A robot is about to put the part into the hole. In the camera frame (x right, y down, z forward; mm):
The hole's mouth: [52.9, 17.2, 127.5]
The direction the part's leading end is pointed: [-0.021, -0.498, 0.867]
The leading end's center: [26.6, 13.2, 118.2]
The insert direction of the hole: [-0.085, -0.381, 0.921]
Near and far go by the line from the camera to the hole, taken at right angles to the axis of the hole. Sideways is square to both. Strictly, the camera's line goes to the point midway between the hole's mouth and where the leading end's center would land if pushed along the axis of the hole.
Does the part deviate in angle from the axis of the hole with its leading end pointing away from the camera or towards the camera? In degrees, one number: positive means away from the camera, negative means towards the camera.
-4
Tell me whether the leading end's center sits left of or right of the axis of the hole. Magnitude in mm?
Left, 16 mm
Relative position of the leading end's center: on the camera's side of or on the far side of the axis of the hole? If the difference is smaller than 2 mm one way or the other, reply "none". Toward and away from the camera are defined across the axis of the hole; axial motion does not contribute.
Camera's side
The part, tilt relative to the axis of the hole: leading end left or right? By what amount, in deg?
Right, 7°
